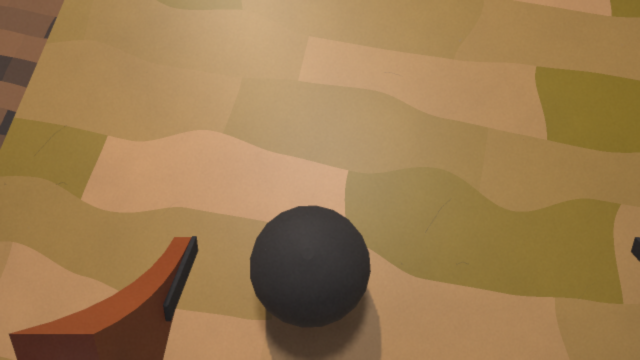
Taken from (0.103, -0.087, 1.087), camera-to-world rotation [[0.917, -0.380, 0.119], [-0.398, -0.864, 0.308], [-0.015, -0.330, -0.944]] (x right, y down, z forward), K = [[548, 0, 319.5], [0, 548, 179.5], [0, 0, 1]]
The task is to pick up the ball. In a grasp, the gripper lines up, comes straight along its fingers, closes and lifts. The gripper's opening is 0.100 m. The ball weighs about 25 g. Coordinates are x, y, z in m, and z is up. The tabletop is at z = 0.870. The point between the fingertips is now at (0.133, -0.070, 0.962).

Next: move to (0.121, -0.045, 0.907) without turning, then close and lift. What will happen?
It slips out of the fingers as they lift.
